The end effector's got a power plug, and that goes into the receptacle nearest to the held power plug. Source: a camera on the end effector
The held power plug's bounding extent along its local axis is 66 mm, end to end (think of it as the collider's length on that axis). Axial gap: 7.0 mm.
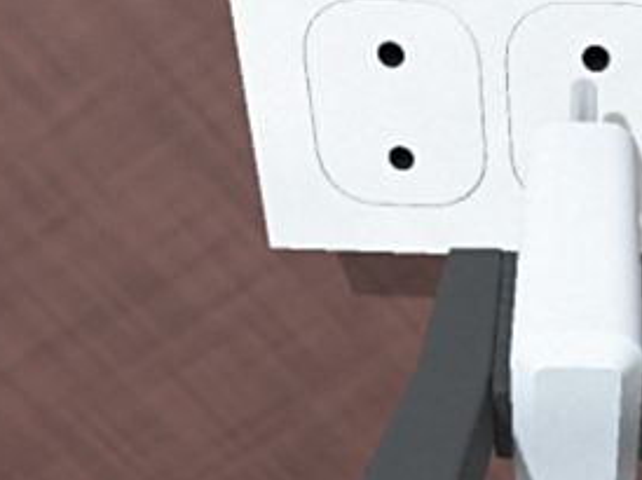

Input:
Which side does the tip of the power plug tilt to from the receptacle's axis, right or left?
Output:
Left

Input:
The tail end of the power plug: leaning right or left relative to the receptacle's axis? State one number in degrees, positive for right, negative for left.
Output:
9

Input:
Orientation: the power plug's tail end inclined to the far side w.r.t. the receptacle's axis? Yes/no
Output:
Yes

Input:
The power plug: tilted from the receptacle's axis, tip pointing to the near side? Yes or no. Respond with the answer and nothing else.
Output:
Yes

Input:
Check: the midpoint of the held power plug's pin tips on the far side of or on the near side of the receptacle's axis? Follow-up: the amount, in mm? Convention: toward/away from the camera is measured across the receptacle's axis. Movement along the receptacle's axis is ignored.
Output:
1.7 mm to the far side

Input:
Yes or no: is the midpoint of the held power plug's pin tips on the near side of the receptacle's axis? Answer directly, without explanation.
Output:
No

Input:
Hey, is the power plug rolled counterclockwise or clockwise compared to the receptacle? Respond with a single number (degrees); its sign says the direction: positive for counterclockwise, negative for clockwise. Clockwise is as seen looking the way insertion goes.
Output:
-3
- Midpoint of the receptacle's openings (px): (596, 112)
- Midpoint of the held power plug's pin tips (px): (582, 135)
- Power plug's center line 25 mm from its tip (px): (580, 235)
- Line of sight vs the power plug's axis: 37 degrees
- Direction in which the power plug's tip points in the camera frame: [0.00, -0.68, 0.73]
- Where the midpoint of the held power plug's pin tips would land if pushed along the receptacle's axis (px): (587, 119)
